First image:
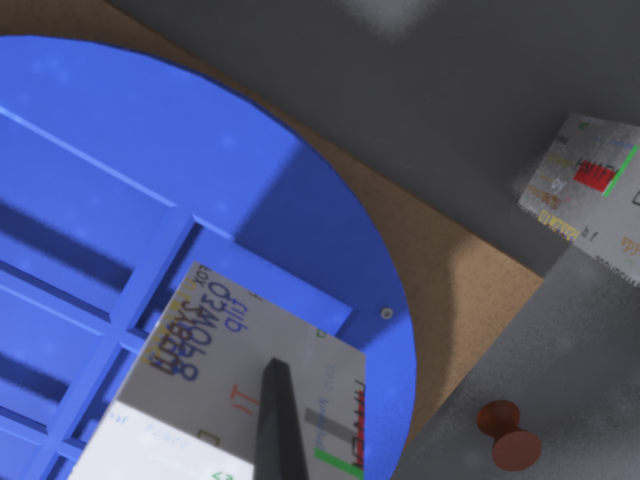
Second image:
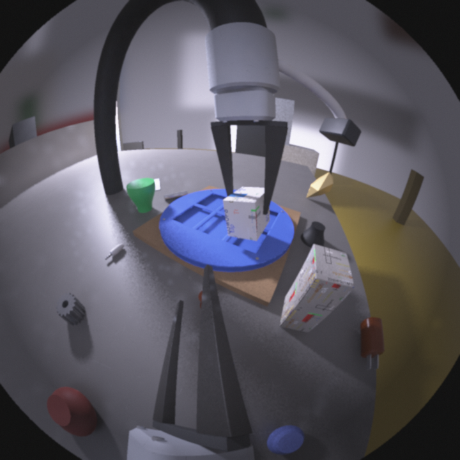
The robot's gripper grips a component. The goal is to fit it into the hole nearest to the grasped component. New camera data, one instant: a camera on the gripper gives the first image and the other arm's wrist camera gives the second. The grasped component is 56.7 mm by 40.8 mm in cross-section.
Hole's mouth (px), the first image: (244, 319)
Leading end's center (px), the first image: (250, 352)
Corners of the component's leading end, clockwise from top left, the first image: (194, 259), (365, 353), (295, 428), (139, 350)
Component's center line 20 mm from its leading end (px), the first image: (235, 403)
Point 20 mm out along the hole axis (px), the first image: (237, 352)
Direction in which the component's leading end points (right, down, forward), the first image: [0.09, -0.50, 0.86]
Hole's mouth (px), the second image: (249, 235)
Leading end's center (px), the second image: (250, 227)
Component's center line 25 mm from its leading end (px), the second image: (249, 211)
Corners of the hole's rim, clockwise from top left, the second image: (244, 221), (269, 230), (256, 253), (227, 241)
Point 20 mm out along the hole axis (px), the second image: (251, 224)
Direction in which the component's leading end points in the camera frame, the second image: [0.14, 0.87, 0.47]
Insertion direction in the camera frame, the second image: [-0.04, 0.81, 0.59]
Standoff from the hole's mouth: 16.5 mm
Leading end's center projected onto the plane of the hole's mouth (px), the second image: (248, 237)
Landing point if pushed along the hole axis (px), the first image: (254, 325)

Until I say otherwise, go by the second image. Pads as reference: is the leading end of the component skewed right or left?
Right

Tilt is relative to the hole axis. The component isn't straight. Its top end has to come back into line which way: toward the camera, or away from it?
toward

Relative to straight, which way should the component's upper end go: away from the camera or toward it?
Its upper end should go toward the camera.

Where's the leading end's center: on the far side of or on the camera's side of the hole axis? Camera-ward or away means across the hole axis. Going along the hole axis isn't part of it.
Camera's side

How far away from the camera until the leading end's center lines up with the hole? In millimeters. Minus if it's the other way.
3.7

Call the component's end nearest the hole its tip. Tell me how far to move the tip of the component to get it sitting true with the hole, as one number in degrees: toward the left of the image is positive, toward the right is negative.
11.8°

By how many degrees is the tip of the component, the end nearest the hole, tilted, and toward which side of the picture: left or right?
11.8° to the right
